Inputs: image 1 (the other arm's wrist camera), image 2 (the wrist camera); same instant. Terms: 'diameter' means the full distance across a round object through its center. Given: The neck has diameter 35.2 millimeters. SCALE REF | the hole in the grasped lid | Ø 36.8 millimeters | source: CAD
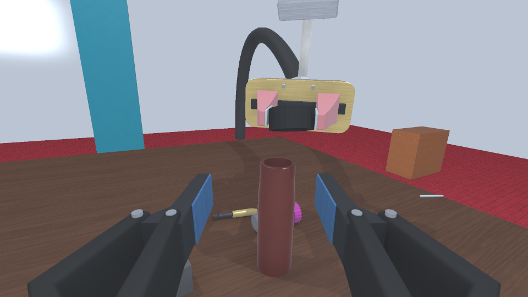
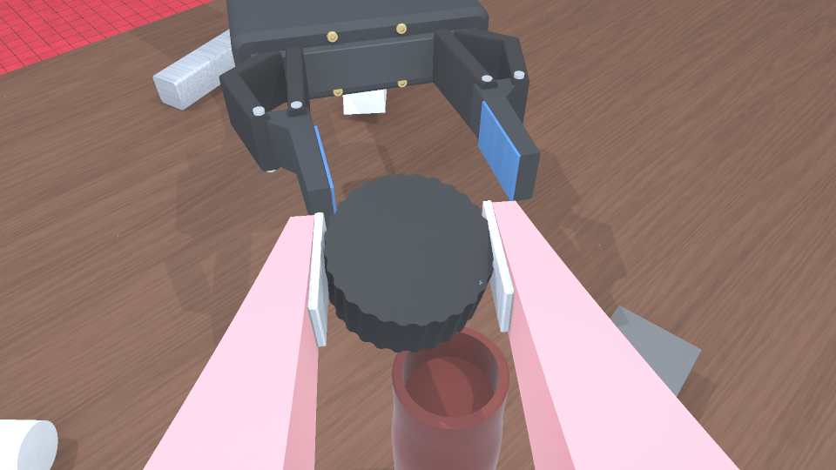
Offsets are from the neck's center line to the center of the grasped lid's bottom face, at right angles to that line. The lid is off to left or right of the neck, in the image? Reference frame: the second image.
Left
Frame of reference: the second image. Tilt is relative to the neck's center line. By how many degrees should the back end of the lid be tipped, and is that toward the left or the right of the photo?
6°, toward the left.
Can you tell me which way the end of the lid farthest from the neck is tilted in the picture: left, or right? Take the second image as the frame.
Right
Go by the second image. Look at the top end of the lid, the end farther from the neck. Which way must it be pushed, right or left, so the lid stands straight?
Left
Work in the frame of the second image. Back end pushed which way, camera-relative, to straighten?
Away from the camera.
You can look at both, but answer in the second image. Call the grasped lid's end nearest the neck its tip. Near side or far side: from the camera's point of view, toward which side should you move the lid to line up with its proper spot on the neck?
Near side
